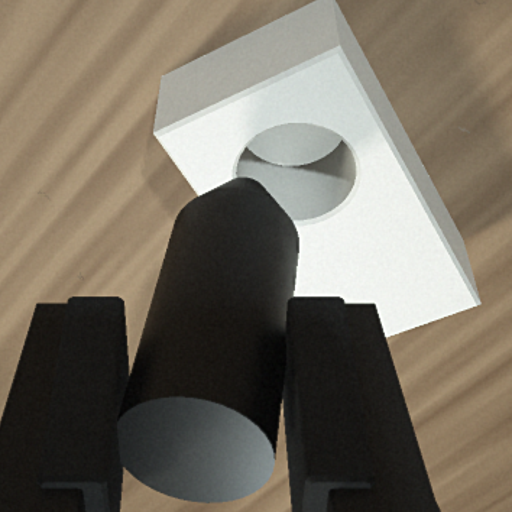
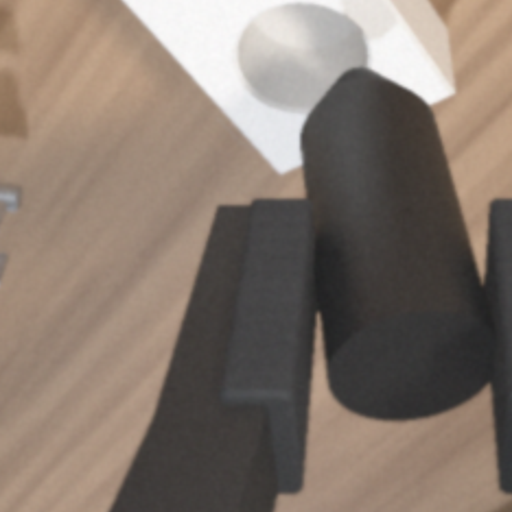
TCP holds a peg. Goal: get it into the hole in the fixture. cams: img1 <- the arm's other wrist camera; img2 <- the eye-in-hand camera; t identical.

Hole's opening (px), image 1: (296, 176)
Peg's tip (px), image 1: (244, 194)
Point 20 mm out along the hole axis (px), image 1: (301, 259)
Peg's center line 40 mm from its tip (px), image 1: (205, 391)
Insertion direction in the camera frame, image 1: [0.04, -0.60, 0.80]
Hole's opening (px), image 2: (302, 60)
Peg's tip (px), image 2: (358, 86)
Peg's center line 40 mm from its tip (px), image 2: (401, 301)
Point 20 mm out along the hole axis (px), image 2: (296, 149)
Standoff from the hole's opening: 5.9 mm
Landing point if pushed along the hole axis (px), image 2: (358, 61)
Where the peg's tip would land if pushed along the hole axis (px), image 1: (245, 172)
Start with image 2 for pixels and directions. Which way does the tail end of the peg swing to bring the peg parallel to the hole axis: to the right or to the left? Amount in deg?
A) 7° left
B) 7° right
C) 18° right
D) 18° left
A
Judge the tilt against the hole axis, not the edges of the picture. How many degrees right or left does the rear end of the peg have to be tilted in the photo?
7° left.
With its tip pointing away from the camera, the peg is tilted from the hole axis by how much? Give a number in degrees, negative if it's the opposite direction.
0
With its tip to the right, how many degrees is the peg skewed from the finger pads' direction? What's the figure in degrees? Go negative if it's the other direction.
-9
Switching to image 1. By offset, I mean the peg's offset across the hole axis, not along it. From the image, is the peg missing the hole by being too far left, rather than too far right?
Yes
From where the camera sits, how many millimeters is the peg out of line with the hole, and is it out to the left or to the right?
8.2 mm, to the left
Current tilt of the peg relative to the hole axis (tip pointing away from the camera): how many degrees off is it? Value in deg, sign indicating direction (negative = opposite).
1
